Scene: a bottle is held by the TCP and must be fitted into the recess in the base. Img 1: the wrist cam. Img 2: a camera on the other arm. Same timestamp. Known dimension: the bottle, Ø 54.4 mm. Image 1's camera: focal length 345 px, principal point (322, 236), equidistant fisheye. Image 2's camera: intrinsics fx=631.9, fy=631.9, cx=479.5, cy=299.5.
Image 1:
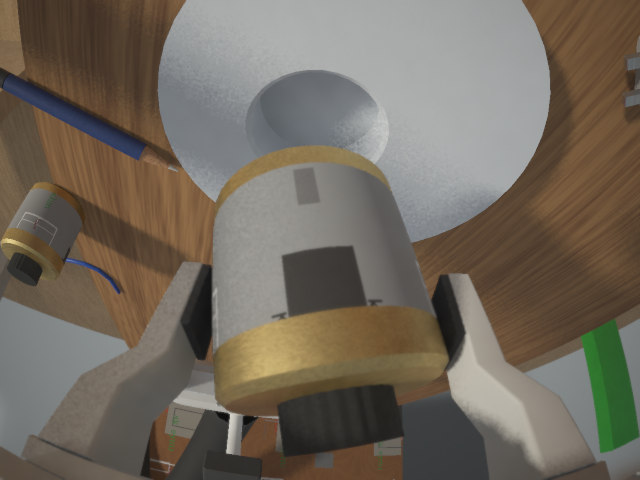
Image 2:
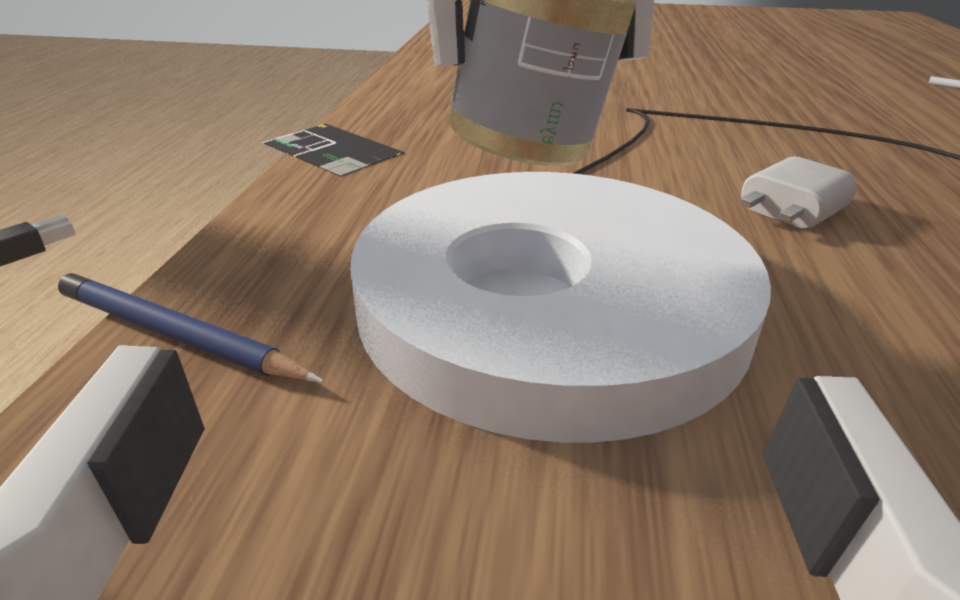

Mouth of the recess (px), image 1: (316, 134)
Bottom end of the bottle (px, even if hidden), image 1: (303, 210)
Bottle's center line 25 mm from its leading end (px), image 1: (315, 281)
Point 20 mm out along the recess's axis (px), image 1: (313, 165)
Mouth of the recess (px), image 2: (518, 255)
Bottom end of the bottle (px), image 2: (517, 138)
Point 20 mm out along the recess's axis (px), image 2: (520, 211)
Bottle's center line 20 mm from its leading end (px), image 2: (530, 85)
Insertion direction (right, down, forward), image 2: [-0.01, 0.83, 0.56]
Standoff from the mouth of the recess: 0.0475 m
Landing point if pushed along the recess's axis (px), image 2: (512, 248)
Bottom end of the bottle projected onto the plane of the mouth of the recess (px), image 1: (314, 121)
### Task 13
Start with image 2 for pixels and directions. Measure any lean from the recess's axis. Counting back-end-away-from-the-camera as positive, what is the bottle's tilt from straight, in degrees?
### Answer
3 degrees
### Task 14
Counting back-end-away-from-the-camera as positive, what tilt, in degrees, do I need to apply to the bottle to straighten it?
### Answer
-3 degrees
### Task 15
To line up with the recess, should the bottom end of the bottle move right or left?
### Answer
Right
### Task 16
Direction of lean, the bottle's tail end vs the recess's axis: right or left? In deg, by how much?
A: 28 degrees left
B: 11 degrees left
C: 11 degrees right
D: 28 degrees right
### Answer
C
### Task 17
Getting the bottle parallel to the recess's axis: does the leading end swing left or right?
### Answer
Right
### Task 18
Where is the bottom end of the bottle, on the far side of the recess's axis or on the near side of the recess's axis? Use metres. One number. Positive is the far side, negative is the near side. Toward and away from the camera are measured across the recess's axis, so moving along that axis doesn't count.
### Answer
0.0057
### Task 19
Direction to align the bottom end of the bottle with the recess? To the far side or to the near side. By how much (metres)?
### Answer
0.0057 m to the near side
